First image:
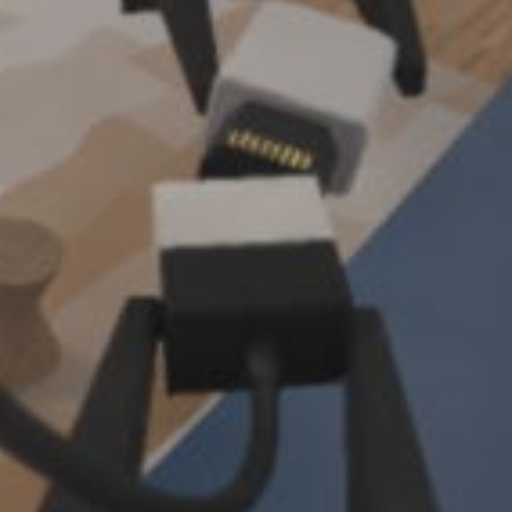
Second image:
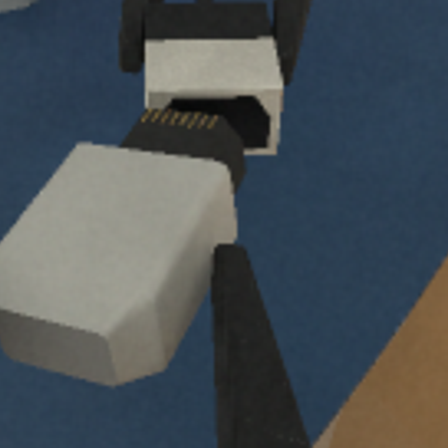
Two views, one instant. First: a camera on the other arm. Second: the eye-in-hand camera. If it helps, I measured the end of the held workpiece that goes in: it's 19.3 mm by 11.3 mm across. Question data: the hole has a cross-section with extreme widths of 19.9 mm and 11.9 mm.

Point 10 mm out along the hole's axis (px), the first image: (225, 180)
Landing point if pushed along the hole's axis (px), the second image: (187, 116)
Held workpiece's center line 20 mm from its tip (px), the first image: (291, 118)
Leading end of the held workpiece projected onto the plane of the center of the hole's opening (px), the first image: (263, 209)
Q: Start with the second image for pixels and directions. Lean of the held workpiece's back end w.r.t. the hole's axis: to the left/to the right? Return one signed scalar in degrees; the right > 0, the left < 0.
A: -23.9
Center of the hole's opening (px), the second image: (213, 124)
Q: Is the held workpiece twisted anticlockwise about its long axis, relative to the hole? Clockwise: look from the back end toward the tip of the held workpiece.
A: Yes
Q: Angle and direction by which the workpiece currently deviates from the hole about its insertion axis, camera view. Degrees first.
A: 9.9° counterclockwise
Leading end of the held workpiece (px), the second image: (189, 138)
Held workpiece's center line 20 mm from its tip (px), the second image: (140, 215)
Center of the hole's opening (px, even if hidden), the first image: (232, 220)
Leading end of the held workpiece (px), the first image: (258, 186)
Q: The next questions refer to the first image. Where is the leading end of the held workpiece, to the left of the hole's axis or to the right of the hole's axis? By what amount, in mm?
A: 4.7 mm right
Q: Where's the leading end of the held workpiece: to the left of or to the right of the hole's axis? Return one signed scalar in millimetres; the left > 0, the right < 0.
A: -4.7
